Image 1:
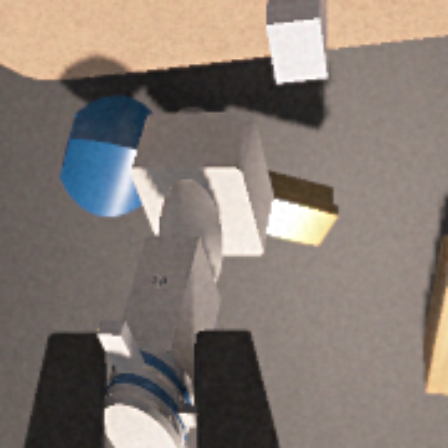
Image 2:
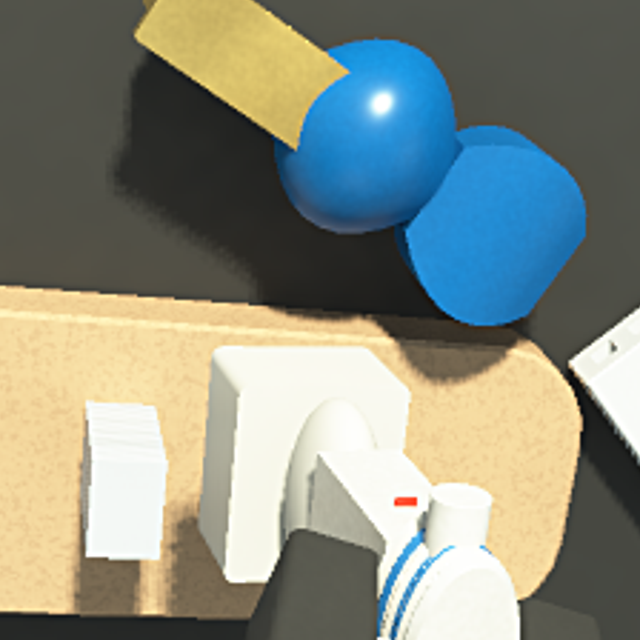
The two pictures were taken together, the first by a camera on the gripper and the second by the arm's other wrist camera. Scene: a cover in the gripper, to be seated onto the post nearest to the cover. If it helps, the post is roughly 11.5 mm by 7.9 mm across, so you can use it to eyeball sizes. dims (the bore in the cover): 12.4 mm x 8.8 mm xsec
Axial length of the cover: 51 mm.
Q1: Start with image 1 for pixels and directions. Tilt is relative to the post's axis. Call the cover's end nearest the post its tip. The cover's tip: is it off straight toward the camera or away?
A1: Toward, by 2°.

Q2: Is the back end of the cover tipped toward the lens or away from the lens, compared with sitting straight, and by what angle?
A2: Away from the lens, 2°

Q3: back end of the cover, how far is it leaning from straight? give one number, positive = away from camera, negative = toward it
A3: +2°

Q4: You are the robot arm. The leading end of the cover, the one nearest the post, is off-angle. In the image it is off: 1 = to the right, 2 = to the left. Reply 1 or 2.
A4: 1

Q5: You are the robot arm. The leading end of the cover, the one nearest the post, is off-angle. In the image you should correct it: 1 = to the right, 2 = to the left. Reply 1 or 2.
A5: 2

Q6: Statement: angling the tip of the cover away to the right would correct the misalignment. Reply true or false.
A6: false

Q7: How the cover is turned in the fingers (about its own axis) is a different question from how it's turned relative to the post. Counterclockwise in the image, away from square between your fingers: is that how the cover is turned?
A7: Yes

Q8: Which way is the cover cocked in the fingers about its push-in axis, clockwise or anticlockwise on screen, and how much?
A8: anticlockwise, 15°

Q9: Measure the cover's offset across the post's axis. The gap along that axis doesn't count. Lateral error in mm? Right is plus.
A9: -12.2 mm

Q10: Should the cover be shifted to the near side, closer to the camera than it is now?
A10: Yes
